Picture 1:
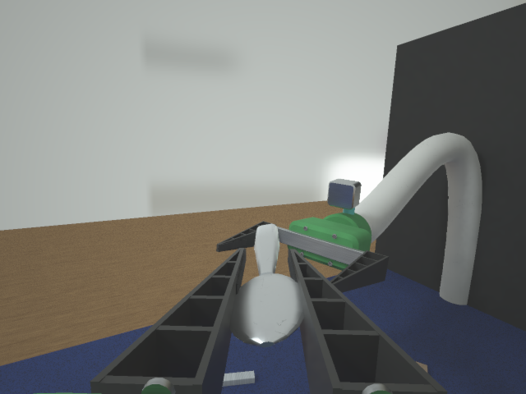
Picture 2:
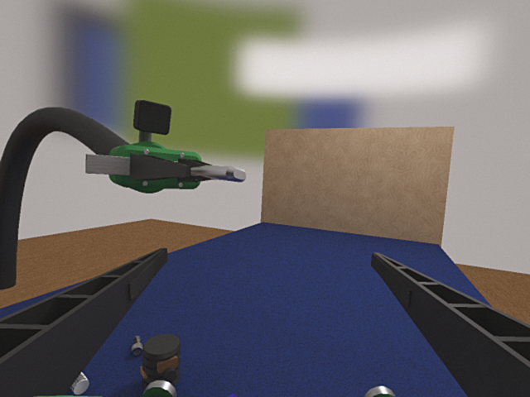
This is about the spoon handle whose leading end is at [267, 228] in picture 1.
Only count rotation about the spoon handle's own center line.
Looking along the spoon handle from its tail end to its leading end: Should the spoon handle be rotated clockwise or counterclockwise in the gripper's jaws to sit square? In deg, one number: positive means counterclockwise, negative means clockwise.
-11

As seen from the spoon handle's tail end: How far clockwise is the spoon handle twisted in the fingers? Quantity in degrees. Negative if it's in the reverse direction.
-11
